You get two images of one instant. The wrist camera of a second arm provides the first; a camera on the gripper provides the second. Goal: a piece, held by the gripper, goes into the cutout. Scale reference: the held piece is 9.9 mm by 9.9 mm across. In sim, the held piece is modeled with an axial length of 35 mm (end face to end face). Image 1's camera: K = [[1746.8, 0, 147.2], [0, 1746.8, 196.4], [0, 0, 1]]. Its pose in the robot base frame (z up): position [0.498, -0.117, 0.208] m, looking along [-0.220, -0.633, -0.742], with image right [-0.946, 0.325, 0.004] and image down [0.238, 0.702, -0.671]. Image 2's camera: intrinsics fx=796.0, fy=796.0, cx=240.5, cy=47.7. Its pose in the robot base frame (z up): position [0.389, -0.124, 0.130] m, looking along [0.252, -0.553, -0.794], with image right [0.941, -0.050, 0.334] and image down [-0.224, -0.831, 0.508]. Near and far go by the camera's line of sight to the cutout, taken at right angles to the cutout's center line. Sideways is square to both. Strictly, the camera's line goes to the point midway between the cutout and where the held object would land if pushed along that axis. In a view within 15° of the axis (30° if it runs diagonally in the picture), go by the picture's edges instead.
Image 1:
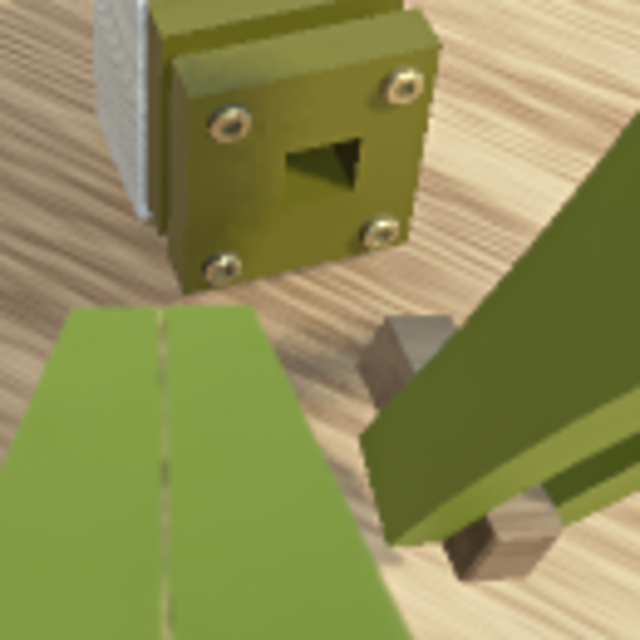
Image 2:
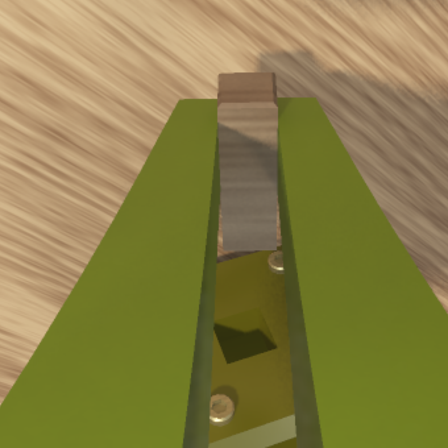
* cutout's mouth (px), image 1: (321, 172)
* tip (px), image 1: (400, 336)
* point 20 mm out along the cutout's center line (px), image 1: (373, 276)
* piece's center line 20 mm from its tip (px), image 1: (463, 460)
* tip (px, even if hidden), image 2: (249, 233)
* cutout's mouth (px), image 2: (243, 334)
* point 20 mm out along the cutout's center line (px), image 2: (242, 270)
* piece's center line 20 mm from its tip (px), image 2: (248, 153)
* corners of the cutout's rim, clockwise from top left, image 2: (210, 321), (259, 307), (277, 348), (227, 364)
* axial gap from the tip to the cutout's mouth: 31.8 mm
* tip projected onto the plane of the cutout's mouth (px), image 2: (251, 339)
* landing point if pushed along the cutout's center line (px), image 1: (314, 166)

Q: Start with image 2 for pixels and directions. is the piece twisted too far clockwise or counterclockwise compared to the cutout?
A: clockwise

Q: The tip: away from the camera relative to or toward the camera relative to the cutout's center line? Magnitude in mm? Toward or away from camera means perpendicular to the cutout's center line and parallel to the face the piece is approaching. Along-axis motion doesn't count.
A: toward, 1.3 mm

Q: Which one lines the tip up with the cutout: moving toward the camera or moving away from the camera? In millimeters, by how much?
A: away, 1.3 mm
